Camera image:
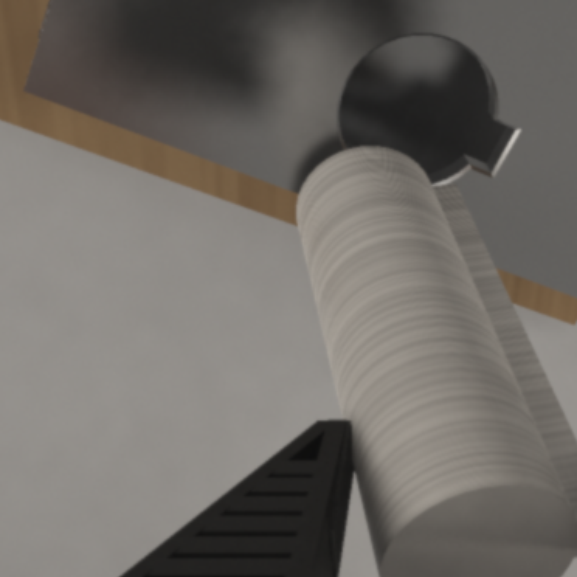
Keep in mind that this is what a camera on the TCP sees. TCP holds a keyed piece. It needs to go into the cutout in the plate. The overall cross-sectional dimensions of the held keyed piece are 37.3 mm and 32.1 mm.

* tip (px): (366, 209)
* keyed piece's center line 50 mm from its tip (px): (409, 341)
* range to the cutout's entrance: 23.9 cm
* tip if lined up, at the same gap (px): (422, 122)
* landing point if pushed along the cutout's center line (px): (363, 201)
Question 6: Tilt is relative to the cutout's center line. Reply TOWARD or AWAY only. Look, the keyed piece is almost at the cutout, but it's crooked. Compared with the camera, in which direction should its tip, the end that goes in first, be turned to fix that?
AWAY
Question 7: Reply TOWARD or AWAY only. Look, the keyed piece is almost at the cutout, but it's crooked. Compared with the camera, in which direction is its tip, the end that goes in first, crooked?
TOWARD
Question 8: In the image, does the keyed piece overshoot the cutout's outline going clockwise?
No.
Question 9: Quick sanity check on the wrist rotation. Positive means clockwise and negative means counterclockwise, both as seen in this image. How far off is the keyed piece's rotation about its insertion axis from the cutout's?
-29°
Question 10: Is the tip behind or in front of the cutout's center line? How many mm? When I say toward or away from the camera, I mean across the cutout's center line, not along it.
behind, 15 mm
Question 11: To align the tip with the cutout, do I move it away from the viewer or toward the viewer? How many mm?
toward, 15 mm
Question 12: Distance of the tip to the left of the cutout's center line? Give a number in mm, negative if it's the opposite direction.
19
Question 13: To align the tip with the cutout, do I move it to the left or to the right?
right
